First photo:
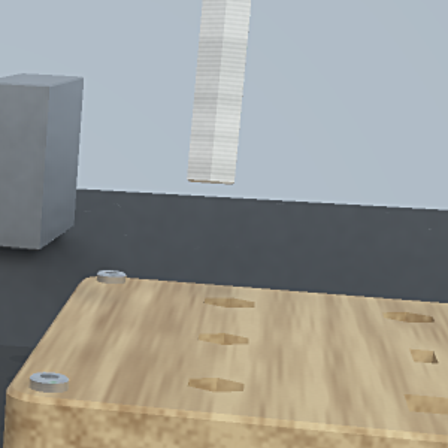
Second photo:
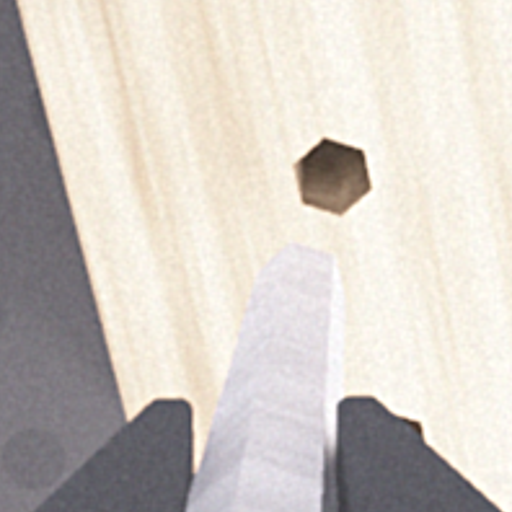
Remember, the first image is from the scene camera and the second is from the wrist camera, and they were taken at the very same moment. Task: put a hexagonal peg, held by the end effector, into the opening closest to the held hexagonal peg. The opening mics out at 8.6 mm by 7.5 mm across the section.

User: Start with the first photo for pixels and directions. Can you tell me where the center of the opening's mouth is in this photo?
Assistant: (223, 338)
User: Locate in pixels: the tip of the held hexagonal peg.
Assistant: (210, 182)
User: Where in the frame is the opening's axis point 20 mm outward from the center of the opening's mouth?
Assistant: (236, 207)
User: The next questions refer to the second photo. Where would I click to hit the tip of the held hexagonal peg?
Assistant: (300, 283)
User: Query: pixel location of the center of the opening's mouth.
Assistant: (332, 177)
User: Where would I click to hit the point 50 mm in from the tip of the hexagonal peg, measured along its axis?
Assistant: (275, 450)
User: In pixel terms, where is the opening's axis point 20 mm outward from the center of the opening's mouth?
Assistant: (337, 233)
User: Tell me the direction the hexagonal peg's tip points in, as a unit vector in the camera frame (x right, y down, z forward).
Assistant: [0.06, -0.14, 0.99]
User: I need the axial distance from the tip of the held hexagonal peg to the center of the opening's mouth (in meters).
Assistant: 0.0236 m
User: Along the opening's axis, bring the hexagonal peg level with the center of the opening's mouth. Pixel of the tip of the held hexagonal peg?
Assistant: (300, 210)
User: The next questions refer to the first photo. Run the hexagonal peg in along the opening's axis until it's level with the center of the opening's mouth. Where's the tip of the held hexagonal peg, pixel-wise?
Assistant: (196, 340)
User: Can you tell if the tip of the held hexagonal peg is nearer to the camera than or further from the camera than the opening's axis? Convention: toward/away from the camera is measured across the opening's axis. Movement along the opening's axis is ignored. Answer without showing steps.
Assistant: nearer
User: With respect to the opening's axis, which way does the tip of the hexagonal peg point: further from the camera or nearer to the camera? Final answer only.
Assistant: nearer
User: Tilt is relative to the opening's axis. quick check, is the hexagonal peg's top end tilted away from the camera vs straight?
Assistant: yes
